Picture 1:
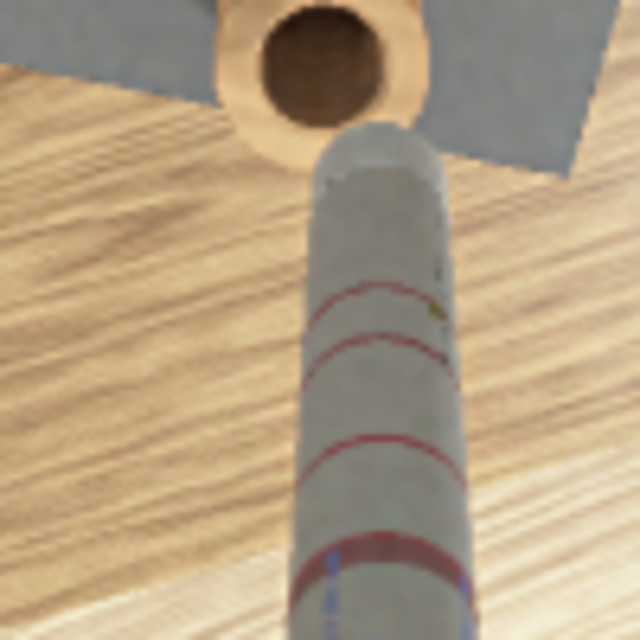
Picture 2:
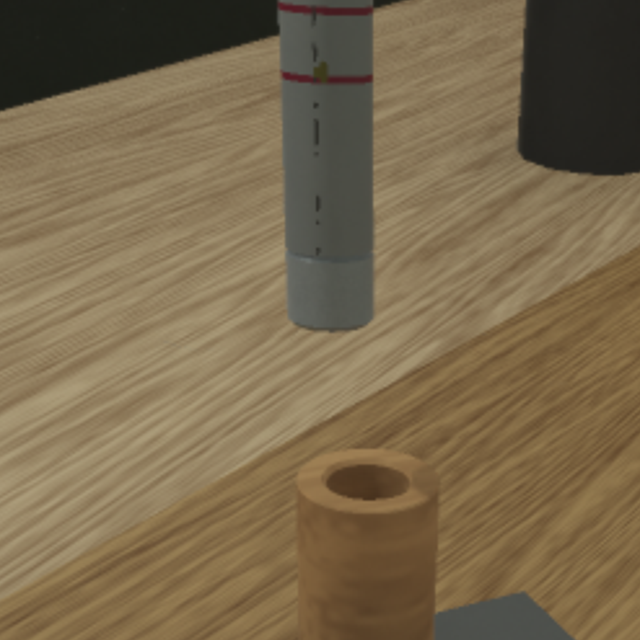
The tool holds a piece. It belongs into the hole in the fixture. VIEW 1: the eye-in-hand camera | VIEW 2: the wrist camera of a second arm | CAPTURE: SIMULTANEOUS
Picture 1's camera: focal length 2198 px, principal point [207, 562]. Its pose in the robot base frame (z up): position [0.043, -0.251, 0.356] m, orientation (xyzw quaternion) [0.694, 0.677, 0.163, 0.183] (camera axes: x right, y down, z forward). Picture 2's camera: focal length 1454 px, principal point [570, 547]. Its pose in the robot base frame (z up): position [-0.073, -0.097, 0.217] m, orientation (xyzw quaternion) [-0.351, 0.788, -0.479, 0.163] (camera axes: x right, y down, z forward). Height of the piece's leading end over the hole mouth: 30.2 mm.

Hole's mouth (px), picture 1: [321, 69]
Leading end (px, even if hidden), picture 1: [378, 182]
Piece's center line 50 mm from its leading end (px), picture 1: [380, 404]
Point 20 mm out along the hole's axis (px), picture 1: [326, 118]
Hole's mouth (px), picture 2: [368, 478]
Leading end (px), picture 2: [330, 322]
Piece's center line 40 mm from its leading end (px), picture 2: [327, 80]
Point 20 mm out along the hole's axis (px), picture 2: [370, 377]
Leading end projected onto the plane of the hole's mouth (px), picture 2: [331, 477]
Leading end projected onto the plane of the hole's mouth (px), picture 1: [366, 101]

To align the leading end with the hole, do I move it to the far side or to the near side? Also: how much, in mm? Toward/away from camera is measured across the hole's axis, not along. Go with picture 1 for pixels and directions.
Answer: Near side, 4.7 mm

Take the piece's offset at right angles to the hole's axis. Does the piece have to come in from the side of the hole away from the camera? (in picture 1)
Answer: Yes

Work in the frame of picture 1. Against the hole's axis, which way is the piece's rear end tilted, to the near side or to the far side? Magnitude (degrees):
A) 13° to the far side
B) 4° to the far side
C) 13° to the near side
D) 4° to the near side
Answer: B

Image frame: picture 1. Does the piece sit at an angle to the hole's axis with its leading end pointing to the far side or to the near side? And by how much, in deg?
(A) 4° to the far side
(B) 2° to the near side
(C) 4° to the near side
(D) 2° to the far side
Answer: C

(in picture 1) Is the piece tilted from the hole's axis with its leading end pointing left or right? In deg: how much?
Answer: Right, 3°

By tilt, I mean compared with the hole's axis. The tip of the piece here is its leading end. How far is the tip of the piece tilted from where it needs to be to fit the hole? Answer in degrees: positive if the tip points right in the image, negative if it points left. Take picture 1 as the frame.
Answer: +3°

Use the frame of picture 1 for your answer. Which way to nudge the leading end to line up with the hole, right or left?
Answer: Left
